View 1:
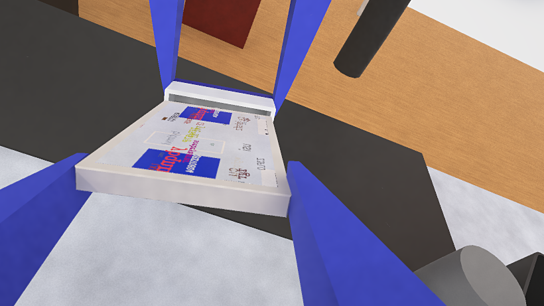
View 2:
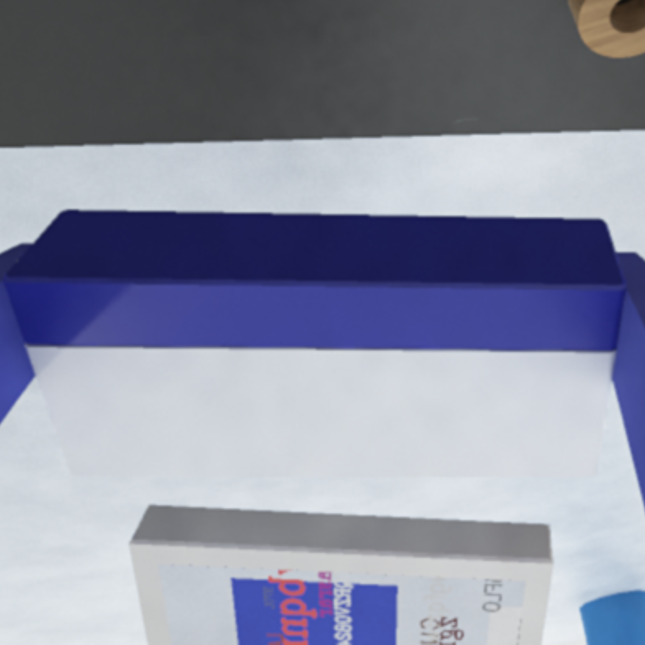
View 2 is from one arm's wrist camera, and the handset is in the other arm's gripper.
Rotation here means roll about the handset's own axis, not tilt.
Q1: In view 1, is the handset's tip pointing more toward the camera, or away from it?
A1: Away
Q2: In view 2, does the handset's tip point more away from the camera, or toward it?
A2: Toward
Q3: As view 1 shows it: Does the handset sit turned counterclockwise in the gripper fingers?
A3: No
